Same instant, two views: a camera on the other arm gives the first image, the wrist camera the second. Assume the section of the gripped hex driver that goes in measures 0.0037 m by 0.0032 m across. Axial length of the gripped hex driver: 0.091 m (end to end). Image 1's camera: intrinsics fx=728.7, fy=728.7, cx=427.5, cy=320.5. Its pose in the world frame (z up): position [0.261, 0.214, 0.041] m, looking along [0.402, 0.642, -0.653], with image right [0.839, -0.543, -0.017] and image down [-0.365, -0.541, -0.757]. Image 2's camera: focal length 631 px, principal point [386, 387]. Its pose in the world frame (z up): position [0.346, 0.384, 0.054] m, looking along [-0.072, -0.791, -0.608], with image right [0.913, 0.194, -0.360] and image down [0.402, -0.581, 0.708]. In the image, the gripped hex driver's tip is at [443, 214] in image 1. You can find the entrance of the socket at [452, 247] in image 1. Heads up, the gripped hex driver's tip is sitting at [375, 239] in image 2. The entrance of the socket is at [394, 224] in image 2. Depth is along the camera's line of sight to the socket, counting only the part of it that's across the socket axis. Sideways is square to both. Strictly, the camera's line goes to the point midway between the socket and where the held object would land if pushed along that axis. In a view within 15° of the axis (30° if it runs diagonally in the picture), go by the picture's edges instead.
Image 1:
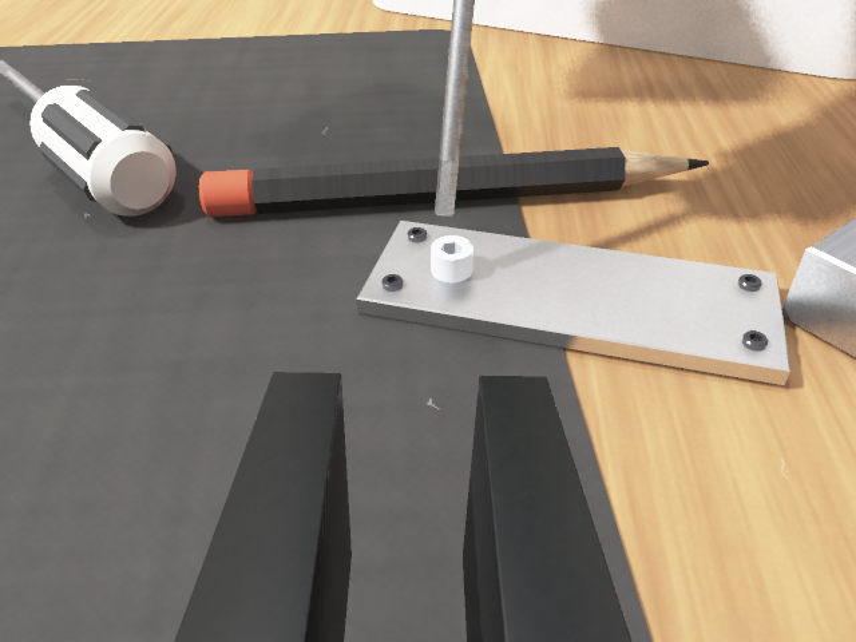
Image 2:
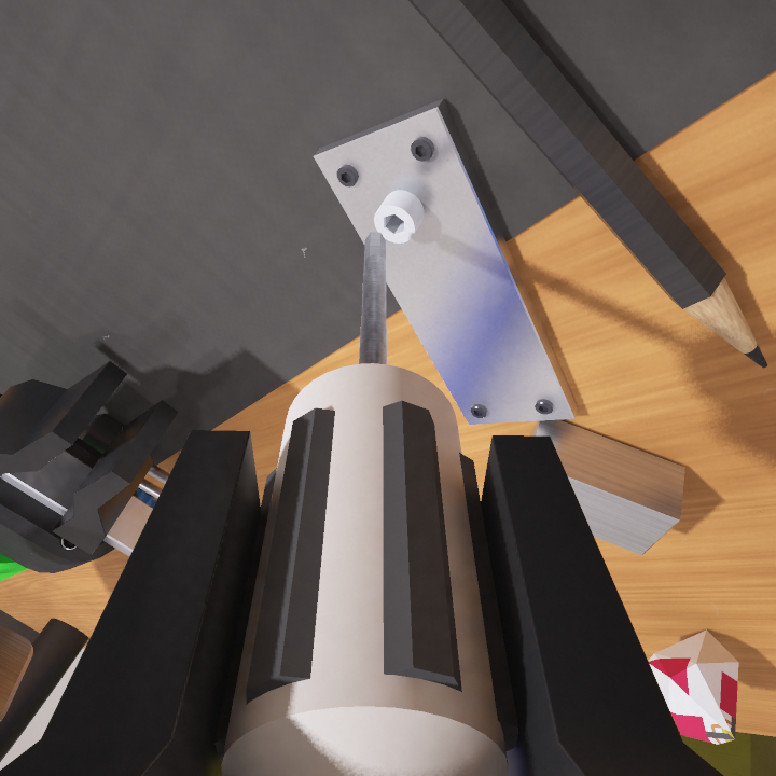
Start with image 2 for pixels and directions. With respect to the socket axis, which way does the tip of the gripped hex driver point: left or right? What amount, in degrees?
left, 13°
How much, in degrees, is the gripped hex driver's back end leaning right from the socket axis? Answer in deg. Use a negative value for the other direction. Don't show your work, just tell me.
13
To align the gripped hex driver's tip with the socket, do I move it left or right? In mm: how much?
right, 1.4 mm
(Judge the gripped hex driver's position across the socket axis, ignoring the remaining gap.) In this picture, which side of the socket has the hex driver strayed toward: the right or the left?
It has strayed toward the left.
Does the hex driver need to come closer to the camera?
No.
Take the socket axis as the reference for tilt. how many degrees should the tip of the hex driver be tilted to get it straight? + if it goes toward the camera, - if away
+21°
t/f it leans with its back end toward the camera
true
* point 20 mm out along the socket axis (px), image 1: [452, 153]
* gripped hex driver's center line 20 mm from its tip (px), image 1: [454, 103]
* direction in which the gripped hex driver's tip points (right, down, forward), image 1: [-0.09, 0.95, 0.29]
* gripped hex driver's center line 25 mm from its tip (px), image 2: [374, 310]
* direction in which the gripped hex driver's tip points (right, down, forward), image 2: [-0.01, -0.60, 0.80]
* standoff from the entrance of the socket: 7.2 mm
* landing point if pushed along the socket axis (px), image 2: [389, 217]
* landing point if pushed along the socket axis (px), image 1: [444, 246]
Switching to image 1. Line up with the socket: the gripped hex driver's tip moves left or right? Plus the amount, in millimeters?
right, 1.6 mm
